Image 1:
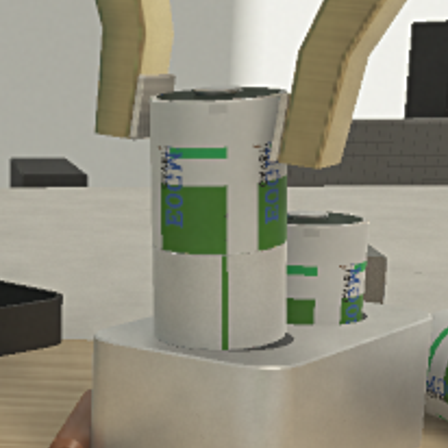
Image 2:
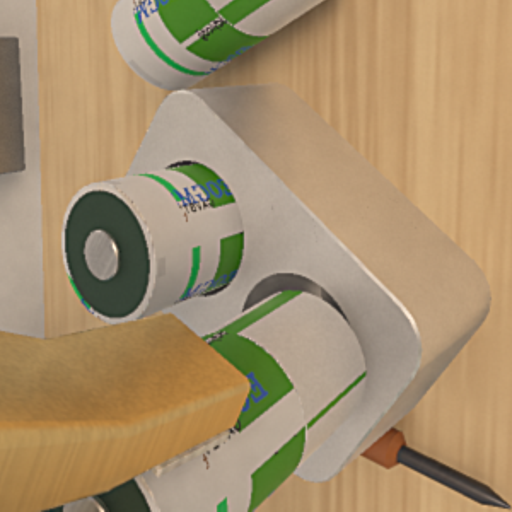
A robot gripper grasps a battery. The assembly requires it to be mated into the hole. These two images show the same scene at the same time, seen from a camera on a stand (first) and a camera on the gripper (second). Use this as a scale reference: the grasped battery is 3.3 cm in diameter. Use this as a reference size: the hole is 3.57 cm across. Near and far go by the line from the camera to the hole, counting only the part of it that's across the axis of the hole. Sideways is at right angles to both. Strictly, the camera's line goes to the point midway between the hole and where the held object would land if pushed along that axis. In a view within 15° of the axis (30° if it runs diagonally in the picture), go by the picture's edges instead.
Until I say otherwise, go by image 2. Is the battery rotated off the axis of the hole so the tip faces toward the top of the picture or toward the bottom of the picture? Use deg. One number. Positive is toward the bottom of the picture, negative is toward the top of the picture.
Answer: -5

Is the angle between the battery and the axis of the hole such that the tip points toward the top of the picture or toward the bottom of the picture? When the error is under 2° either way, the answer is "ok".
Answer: up

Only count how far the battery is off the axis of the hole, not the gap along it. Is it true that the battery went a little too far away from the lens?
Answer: No

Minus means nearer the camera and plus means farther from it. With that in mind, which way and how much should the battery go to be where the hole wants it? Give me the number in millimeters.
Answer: +2.4 mm

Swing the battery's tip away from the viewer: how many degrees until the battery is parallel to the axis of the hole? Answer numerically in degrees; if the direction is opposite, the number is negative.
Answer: -1
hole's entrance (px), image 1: [222, 335]
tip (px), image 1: [218, 333]
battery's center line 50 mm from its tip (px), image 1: [218, 138]
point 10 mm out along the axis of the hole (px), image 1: [224, 297]
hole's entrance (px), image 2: [295, 346]
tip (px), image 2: [305, 358]
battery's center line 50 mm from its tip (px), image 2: [144, 482]
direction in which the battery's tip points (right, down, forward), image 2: [0.48, -0.14, 0.87]
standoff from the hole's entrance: 1.4 mm
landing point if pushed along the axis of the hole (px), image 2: [309, 355]
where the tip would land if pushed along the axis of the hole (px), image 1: [218, 338]

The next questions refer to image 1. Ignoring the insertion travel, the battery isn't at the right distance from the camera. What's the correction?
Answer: Move it farther from the camera.
